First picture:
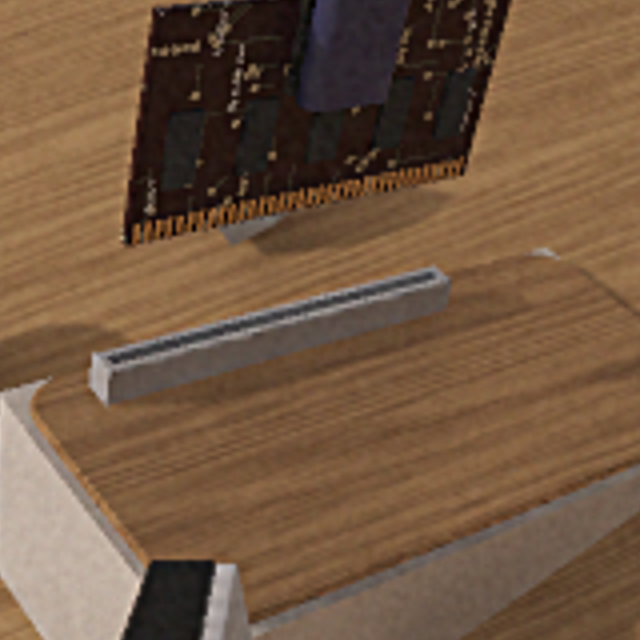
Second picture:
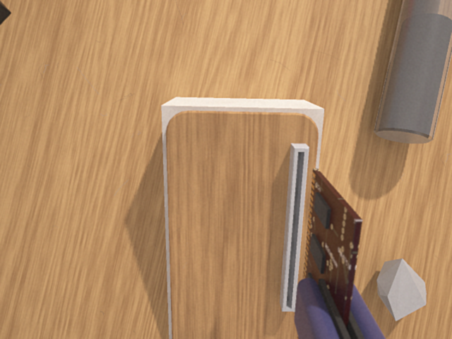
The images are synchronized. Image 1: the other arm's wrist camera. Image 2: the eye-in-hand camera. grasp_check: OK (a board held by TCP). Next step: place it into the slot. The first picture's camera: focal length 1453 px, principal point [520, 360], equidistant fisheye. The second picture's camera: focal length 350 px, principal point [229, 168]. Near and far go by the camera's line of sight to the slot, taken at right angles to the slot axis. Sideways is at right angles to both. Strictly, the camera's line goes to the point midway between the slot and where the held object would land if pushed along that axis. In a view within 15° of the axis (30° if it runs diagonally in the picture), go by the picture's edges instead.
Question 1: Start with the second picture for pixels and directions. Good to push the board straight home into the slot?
Yes. It's lined up and straight, so push it straight in.

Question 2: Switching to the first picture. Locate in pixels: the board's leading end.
[305, 206]

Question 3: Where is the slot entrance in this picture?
[285, 313]

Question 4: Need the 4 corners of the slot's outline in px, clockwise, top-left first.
[109, 355], [430, 271], [438, 278], [116, 364]

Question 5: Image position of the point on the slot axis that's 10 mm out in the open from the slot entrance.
[294, 267]

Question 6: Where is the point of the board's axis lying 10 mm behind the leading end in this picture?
[315, 155]

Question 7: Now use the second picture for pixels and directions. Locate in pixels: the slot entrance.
[294, 235]

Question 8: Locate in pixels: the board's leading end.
[306, 264]

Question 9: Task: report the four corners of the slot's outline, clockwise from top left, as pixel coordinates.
[298, 153], [304, 153], [291, 307], [286, 307]

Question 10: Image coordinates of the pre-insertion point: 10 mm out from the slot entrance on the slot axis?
[299, 247]

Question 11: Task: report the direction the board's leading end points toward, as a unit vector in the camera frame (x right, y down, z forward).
[0.00, -0.28, 0.96]

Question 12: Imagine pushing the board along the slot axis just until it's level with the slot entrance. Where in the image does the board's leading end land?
[294, 234]

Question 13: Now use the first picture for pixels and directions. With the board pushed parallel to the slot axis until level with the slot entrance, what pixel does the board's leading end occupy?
[283, 314]
